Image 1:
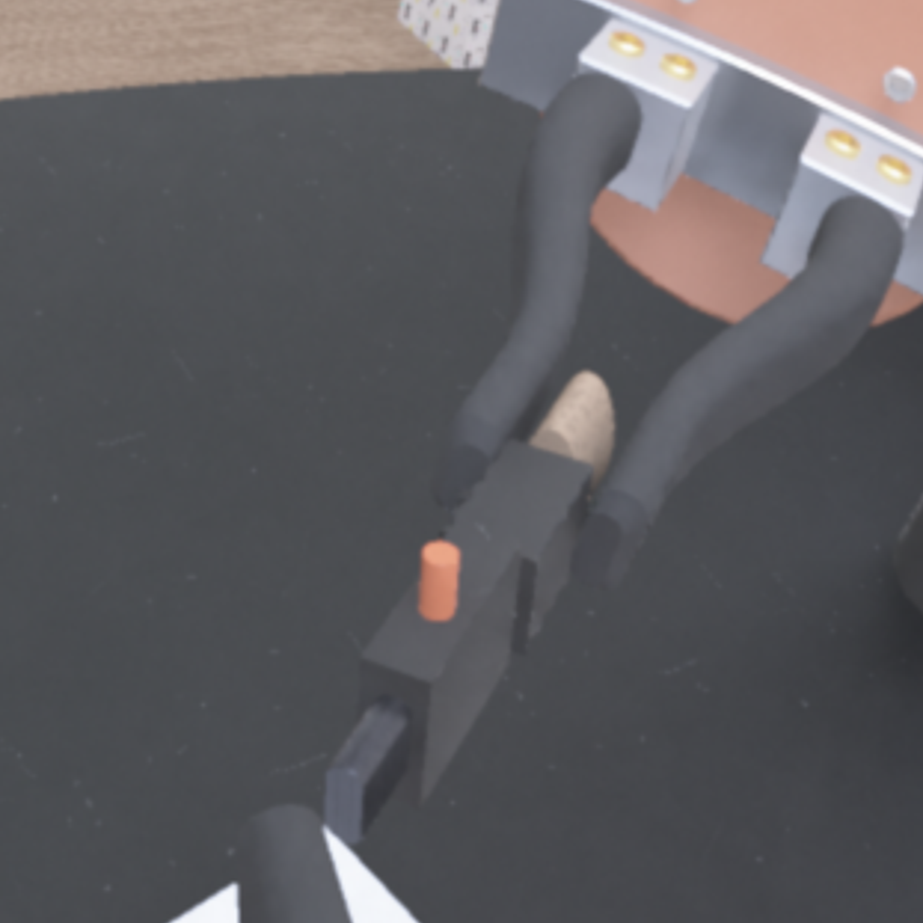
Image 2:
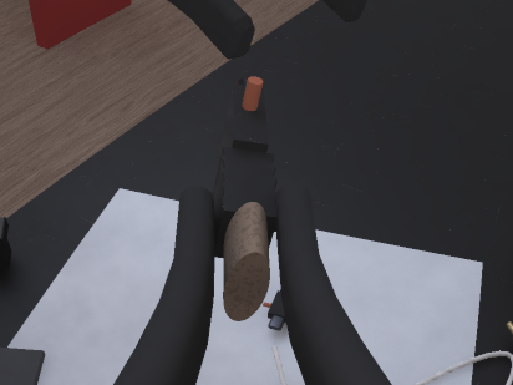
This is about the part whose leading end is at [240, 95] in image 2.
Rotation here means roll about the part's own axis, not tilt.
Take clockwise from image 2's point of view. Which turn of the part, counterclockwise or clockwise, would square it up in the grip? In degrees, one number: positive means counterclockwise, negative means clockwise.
+12

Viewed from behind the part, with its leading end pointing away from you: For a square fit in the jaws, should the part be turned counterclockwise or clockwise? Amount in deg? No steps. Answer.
counterclockwise, 12 degrees

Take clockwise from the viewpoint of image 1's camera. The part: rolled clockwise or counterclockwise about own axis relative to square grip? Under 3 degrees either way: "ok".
counterclockwise

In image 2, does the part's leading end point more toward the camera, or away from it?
away
